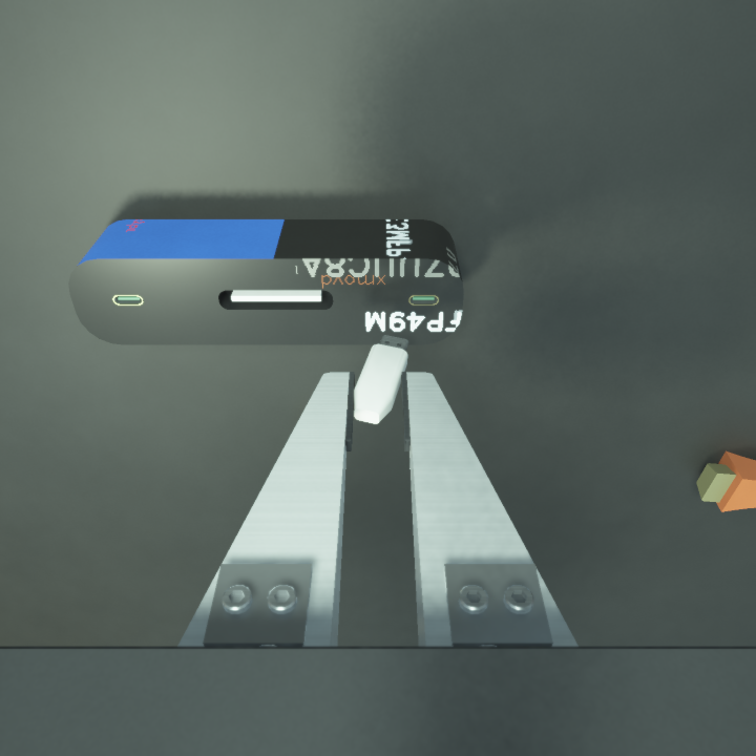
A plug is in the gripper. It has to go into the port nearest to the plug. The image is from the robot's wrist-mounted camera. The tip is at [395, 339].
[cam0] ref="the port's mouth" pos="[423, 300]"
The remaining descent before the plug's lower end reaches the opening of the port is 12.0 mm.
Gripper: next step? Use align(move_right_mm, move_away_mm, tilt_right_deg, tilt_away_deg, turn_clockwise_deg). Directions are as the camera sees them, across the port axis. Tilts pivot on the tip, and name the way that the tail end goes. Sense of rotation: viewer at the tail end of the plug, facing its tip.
align(9.4, -5.8, 16, -7, -2)

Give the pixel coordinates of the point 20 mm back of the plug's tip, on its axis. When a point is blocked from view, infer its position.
[378, 385]

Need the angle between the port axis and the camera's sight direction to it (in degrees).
31

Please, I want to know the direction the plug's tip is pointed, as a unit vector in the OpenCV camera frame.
[0.26, -0.69, 0.68]

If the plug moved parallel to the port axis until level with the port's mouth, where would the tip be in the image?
[394, 318]

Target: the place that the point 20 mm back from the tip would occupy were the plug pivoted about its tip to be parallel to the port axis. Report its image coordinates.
[397, 379]
